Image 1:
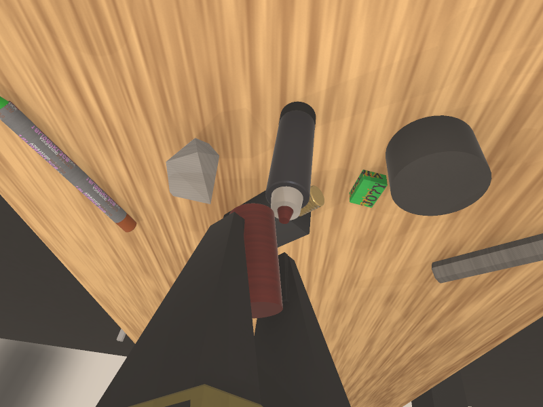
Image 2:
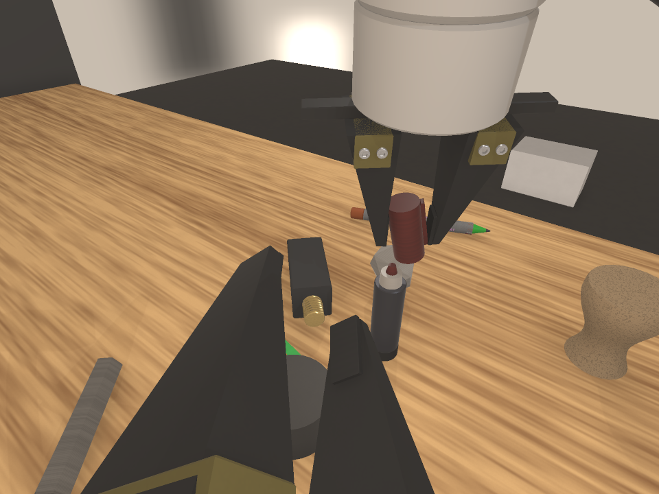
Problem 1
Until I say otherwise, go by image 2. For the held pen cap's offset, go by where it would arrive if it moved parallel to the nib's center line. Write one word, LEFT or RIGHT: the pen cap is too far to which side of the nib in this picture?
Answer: RIGHT
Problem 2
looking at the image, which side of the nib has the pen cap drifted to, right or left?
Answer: right
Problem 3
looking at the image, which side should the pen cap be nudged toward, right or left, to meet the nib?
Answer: left
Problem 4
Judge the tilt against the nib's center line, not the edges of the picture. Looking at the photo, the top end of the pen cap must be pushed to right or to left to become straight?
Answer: right
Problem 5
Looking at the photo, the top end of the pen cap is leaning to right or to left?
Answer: left
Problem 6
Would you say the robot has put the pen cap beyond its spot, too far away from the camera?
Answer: Yes
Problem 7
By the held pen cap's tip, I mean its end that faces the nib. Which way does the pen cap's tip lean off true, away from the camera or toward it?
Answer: Away
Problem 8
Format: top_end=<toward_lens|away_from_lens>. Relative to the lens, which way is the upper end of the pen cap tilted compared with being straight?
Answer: top_end=toward_lens
